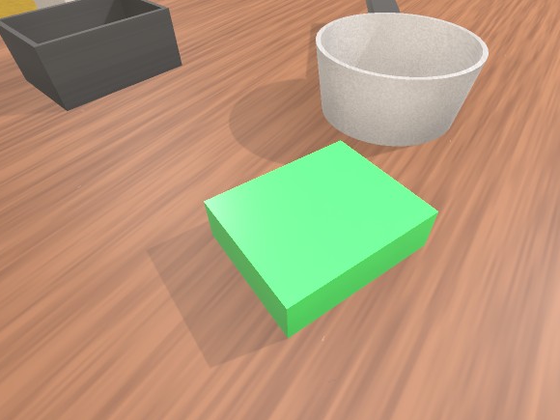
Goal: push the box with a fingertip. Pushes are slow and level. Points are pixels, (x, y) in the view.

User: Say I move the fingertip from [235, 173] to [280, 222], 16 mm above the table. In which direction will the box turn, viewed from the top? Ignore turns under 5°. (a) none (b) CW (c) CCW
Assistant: c
